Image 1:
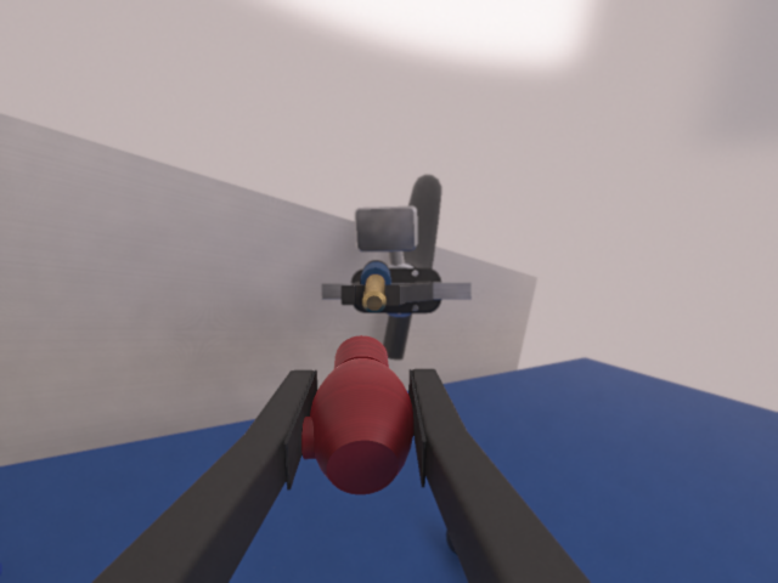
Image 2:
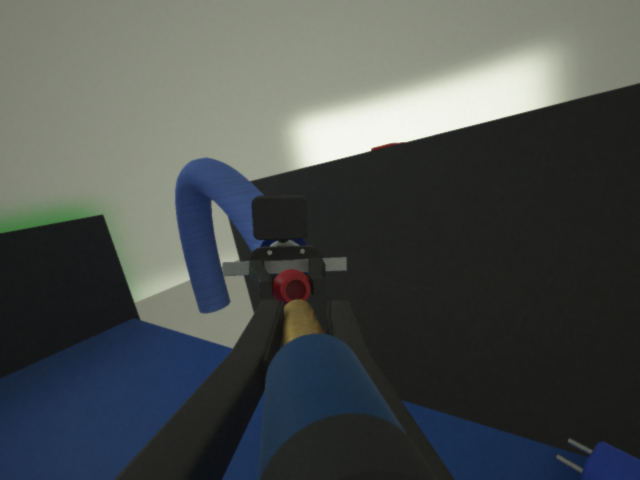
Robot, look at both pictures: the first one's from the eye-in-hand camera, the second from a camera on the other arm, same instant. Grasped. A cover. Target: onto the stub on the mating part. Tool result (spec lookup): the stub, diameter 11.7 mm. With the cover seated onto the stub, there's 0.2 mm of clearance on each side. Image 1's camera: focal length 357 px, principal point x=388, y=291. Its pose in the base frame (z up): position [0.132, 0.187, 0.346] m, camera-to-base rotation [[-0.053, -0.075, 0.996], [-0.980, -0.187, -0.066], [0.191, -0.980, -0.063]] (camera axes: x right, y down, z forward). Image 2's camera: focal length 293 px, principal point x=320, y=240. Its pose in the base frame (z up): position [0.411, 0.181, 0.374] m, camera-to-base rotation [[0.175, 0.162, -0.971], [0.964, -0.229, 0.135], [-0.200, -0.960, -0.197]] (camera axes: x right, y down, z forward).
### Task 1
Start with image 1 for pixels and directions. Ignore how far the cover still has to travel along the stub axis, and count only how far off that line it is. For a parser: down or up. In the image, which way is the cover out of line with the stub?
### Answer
down

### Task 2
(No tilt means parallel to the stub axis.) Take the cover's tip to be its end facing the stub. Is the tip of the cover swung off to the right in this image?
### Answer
No.

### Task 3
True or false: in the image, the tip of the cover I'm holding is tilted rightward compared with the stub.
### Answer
False

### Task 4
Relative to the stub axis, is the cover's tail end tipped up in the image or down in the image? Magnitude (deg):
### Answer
Down, 8°

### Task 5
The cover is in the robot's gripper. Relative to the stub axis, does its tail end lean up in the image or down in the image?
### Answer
Down

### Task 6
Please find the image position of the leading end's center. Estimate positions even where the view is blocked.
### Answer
x=361, y=358

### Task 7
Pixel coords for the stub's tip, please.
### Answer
x=374, y=303

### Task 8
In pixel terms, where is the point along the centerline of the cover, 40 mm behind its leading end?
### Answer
x=362, y=453

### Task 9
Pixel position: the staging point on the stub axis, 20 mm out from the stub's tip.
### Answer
x=373, y=314

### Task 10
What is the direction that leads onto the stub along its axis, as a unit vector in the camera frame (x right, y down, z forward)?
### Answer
[-0.02, -0.22, 0.98]

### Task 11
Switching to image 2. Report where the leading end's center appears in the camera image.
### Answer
x=296, y=290

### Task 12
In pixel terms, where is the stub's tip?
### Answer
x=297, y=313

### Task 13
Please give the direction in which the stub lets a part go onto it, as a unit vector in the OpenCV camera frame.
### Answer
[0.14, 0.02, -0.99]

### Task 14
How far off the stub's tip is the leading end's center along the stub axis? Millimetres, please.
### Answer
61.2 mm

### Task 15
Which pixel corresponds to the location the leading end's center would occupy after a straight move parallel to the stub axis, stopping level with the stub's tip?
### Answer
x=306, y=320

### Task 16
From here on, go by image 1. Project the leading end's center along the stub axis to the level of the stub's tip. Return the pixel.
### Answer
x=367, y=308
